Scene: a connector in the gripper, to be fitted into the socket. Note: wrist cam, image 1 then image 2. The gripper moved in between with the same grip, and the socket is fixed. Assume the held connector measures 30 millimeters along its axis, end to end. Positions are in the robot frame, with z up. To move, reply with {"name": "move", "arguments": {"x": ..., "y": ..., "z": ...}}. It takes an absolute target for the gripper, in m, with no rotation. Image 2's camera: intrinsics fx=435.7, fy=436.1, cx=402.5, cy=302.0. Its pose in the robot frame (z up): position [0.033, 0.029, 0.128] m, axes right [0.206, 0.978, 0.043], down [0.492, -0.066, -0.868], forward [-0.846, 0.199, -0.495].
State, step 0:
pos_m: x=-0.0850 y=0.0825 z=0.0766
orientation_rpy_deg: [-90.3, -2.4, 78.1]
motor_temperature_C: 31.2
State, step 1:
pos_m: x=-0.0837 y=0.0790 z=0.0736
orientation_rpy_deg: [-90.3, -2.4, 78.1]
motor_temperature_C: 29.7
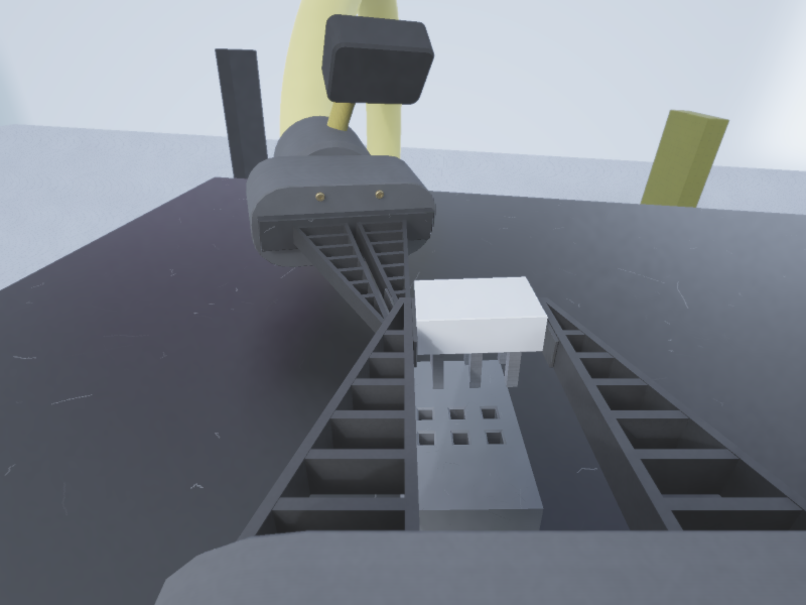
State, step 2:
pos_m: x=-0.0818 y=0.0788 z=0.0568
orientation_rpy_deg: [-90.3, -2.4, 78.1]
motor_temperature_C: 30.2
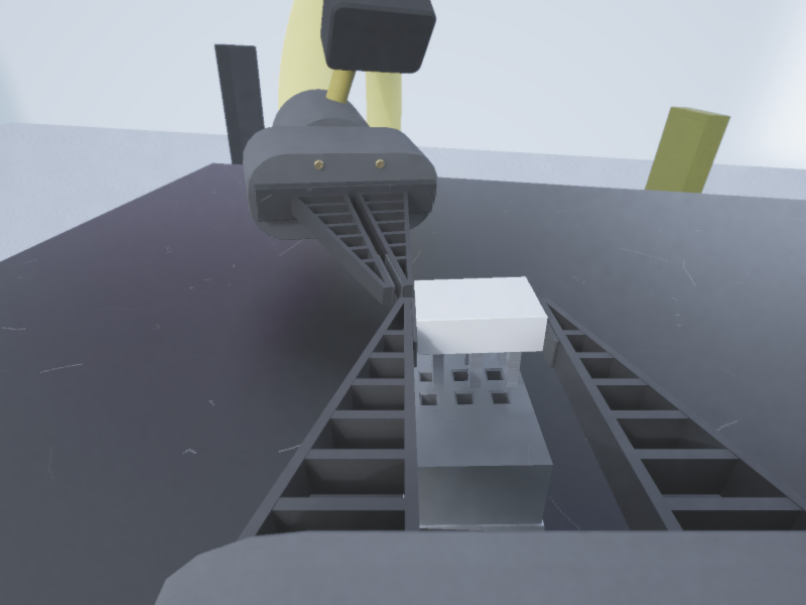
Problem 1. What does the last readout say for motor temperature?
30.2 C
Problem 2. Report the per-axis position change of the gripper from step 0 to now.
x=0.0032 y=-0.0037 z=-0.0198
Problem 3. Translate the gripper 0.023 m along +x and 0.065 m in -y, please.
{"name": "move", "arguments": {"x": -0.0588, "y": 0.0138, "z": 0.0568}}
